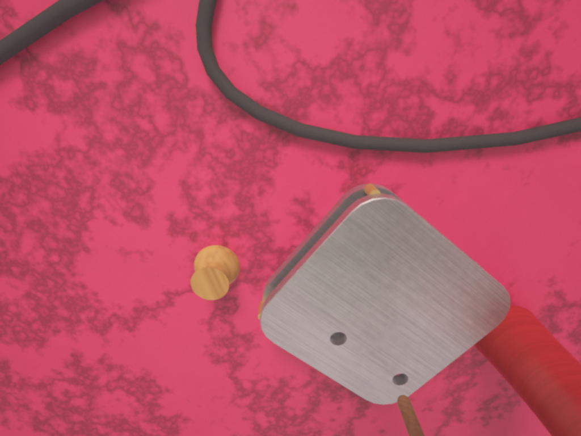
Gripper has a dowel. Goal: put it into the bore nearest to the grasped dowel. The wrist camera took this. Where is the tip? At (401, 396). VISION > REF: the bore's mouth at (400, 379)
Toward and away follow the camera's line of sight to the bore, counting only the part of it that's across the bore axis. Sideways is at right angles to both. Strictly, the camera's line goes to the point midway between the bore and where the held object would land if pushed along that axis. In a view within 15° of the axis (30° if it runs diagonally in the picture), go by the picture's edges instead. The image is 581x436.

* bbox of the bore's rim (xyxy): [392, 373, 408, 385]
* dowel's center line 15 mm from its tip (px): (412, 425)
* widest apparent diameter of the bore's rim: 16 px
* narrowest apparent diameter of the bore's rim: 12 px
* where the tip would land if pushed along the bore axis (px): (395, 379)
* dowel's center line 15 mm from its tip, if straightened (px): (412, 425)
